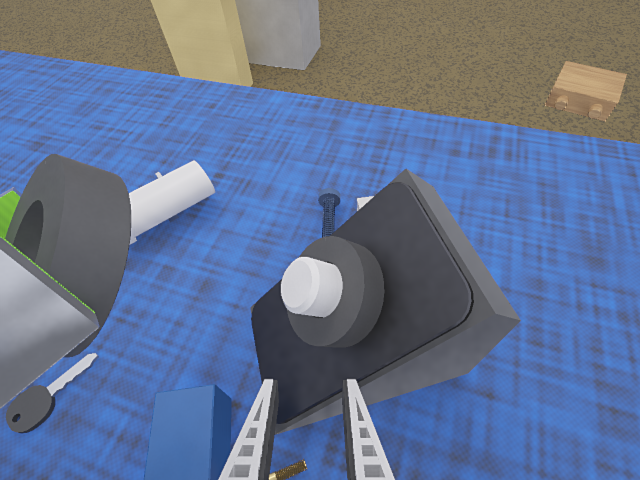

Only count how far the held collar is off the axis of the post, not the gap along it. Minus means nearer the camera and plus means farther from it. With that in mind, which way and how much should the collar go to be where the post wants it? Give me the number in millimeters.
+4 mm

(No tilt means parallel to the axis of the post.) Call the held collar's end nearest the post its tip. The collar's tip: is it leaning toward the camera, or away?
away

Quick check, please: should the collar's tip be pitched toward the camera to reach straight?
Yes

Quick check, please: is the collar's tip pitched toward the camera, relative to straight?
No

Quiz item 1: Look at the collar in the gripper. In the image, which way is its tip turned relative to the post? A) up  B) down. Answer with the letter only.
A

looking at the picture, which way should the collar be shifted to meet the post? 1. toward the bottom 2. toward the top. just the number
2

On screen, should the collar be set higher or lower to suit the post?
higher

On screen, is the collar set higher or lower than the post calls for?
lower
